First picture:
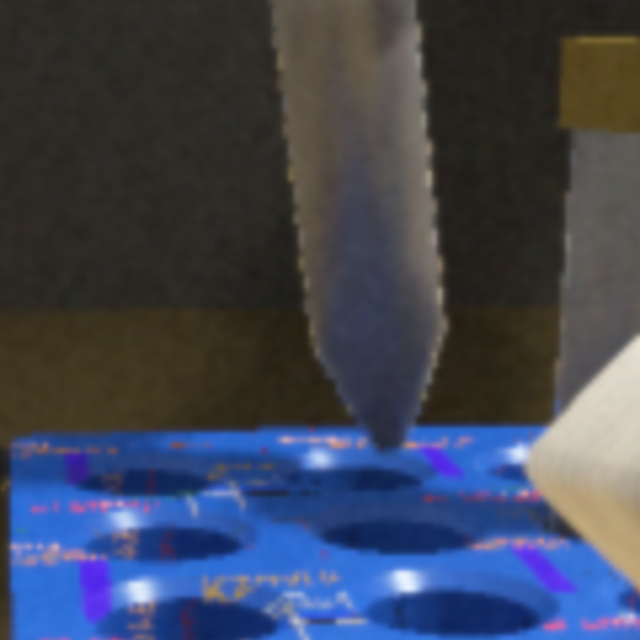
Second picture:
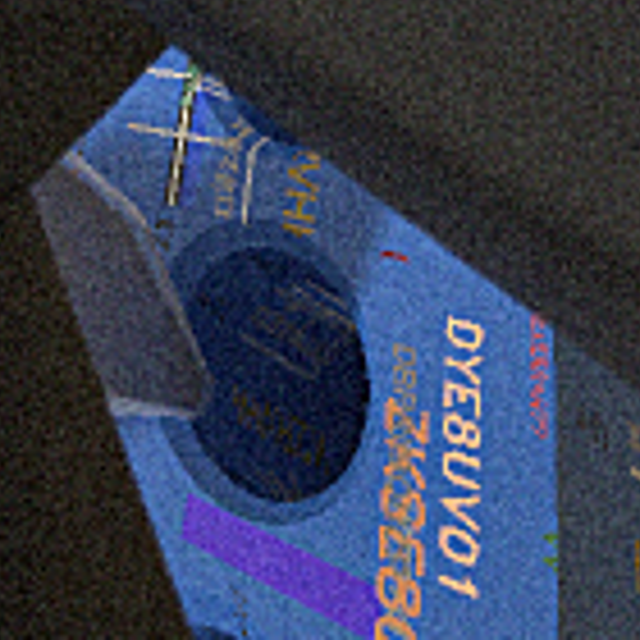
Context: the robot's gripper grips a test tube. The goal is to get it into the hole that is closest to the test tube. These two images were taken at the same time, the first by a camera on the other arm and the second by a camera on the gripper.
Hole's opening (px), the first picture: (353, 469)
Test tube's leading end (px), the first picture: (390, 450)
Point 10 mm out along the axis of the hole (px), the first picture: (355, 403)
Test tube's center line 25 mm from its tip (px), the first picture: (372, 281)
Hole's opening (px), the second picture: (253, 357)
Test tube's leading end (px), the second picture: (191, 388)
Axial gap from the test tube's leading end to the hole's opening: 3.6 mm
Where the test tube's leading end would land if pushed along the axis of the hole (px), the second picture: (215, 402)
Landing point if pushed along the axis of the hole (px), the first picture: (389, 474)

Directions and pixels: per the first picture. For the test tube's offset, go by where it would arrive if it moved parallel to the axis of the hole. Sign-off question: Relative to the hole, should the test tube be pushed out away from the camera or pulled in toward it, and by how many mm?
Out away from the camera, 2.5 mm

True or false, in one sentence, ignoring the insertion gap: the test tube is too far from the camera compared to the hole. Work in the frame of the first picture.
False, it is not too far from the camera.

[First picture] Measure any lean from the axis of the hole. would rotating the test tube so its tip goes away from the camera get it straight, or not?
no

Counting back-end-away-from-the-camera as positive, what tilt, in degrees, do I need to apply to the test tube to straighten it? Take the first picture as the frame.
4 degrees

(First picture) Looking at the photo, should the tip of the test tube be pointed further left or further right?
It should be pointed further left.

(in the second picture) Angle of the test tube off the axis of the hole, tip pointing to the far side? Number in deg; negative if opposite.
-3

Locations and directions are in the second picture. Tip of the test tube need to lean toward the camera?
No

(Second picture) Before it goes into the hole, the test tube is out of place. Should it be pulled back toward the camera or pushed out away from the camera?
Pulled back

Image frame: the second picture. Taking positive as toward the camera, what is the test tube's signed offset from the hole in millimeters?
-2.9 mm

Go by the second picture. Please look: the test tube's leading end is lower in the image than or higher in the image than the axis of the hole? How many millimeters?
5.1 mm lower
